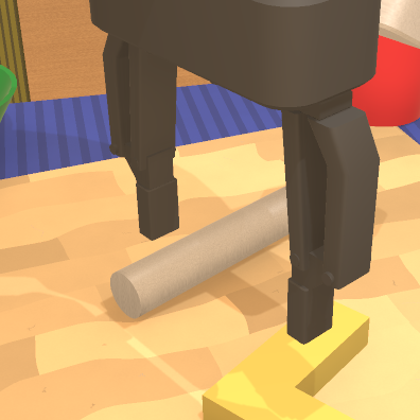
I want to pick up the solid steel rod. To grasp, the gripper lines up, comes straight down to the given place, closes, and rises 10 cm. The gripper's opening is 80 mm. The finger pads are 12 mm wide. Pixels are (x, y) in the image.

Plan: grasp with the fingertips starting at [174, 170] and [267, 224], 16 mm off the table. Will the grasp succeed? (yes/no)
no
